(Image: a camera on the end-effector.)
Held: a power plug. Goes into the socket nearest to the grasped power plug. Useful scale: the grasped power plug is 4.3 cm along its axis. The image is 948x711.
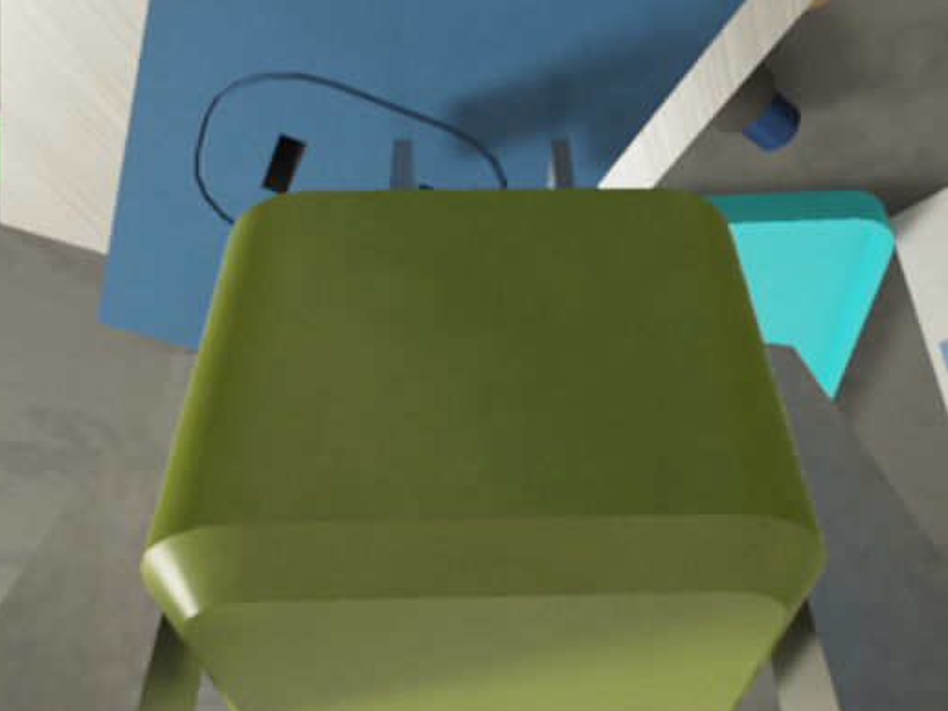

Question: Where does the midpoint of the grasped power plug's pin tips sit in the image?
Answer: x=481, y=167

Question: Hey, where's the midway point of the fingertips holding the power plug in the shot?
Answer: x=484, y=370

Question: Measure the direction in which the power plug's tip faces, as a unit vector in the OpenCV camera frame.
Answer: [-0.03, -0.75, 0.66]

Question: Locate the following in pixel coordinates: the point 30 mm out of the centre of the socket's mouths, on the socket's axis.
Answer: x=293, y=496

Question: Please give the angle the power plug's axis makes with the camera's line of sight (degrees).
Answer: 38

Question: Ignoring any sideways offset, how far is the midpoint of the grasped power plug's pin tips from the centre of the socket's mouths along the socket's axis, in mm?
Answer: 1.9 mm

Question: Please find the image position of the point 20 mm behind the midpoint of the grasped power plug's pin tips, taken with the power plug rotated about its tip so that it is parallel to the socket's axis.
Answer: x=468, y=365

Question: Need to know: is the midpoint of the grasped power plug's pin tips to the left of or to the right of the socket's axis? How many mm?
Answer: 10.8 mm right

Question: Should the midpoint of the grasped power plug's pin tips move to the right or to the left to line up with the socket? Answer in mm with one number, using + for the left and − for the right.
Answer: 10.8

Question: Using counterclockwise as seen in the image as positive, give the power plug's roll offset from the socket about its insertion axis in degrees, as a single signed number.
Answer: 25

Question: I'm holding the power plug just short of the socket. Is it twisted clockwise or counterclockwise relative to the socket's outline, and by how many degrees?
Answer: Counterclockwise, 25 degrees.

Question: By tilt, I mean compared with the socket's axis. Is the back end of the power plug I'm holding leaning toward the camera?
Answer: Yes.

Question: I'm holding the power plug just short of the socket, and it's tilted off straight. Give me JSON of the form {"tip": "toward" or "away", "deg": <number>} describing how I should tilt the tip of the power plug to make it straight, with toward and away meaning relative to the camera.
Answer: {"tip": "toward", "deg": 6}

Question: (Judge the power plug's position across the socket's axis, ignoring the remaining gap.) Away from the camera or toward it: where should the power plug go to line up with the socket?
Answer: Away from it

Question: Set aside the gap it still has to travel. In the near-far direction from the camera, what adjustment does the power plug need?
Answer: Move it farther from the camera.

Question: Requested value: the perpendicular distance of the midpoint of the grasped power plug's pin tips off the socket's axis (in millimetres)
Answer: 12.8
